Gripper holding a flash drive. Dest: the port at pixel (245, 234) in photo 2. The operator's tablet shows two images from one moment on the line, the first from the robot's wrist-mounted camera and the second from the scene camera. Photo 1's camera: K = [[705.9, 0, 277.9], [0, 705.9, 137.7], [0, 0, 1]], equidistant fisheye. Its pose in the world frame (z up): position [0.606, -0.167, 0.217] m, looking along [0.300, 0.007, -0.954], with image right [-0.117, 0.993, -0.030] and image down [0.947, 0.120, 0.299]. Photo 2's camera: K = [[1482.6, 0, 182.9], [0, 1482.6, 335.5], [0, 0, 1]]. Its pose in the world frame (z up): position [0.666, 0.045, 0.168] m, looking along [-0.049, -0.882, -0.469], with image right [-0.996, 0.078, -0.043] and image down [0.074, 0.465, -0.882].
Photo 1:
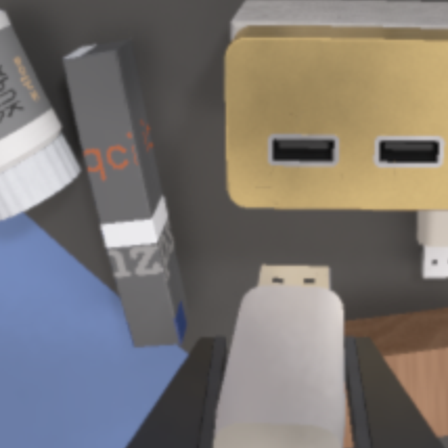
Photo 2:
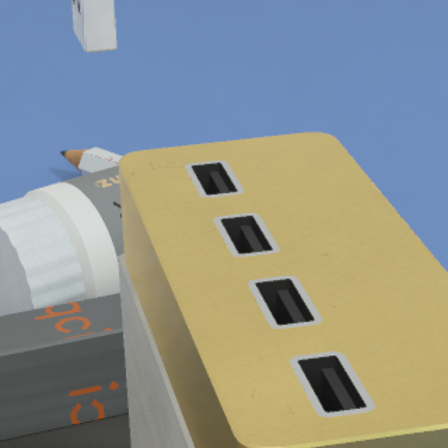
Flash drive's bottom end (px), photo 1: x=295, y=276
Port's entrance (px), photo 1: x=409, y=151
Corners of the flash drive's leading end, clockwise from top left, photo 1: x=261, y=264, x=329, y=266, x=328, y=288, x=261, y=286
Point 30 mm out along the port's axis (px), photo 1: x=436, y=211
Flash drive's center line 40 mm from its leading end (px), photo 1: x=280, y=422
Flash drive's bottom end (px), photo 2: x=95, y=40
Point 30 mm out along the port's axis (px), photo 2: x=240, y=19
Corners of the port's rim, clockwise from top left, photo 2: x=219, y=219, x=252, y=215, x=273, y=250, x=238, y=254
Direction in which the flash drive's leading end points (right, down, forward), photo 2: [0.05, 0.90, 0.44]
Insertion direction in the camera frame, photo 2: [0.04, 0.88, 0.47]
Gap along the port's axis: 22 mm
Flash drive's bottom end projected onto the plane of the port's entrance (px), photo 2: x=105, y=187
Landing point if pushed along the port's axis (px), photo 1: x=296, y=224
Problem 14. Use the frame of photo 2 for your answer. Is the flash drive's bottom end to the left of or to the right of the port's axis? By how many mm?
Left, 20 mm
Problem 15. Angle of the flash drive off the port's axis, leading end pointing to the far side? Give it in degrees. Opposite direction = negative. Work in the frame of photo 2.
-2
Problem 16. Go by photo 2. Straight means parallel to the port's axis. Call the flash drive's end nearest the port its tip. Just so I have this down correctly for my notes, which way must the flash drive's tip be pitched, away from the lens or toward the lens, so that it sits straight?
Away
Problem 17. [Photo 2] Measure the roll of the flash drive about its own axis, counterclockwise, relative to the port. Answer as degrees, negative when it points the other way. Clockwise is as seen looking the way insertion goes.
+1
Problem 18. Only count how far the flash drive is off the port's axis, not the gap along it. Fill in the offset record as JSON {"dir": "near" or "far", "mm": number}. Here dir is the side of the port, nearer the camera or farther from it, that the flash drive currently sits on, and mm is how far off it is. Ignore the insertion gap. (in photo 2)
{"dir": "far", "mm": 19}
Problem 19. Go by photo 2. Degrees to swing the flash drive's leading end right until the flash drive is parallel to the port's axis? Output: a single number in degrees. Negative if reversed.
0
